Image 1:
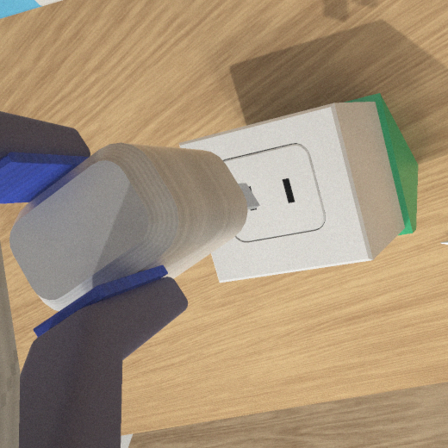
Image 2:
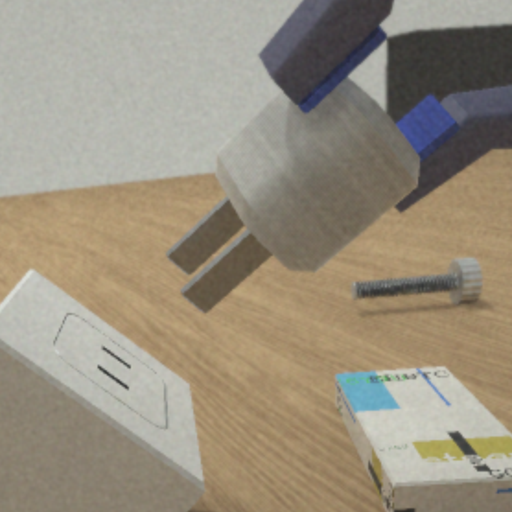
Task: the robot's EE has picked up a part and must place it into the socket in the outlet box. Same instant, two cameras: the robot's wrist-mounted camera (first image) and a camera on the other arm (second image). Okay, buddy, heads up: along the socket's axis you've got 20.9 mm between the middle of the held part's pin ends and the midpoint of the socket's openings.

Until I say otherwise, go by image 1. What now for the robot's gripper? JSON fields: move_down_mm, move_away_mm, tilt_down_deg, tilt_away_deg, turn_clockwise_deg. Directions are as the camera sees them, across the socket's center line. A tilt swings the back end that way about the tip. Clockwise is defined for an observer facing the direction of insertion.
{"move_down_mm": -0.3, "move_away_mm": 2.6, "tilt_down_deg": 7, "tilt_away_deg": 8, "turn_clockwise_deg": 22}
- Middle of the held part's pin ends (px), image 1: (231, 210)
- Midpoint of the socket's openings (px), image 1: (269, 194)
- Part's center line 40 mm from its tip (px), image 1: (90, 229)
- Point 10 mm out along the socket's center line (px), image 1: (248, 202)
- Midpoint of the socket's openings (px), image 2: (114, 367)
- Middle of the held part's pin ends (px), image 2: (183, 283)
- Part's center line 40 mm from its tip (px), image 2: (362, 121)
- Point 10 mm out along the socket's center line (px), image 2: (146, 326)
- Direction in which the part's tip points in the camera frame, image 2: [-0.72, 0.62, 0.33]
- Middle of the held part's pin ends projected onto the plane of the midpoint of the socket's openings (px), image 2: (114, 371)
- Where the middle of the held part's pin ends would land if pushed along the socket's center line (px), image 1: (277, 192)

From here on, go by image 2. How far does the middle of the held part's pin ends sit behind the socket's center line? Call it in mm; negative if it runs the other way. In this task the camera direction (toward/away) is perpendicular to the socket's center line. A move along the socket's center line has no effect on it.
-2.5

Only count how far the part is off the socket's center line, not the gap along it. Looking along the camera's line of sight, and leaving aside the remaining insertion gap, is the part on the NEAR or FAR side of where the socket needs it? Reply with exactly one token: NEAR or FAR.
NEAR

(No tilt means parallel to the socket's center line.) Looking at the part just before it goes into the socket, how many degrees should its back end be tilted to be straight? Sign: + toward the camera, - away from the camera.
-6°

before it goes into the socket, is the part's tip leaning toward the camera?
no
